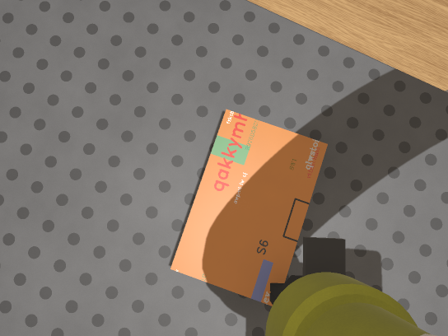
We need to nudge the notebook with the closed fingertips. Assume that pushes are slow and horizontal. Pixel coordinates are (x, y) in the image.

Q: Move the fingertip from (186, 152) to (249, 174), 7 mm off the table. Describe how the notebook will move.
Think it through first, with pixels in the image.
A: In the image, it goes mostly right.
The center of mass is at (249, 205).
The push's line passes above the center of mass.
Pushing right, above the center of mass, turns it clockwise.
Answer: It slides, and turns clockwise by about 20° (seen from above).
